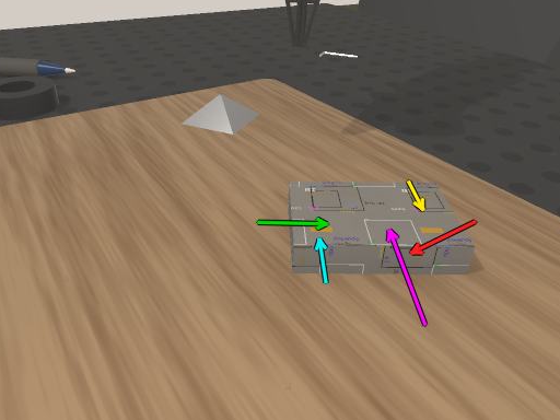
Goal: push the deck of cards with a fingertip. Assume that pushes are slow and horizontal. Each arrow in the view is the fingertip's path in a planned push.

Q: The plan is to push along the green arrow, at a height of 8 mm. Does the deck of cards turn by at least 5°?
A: No.
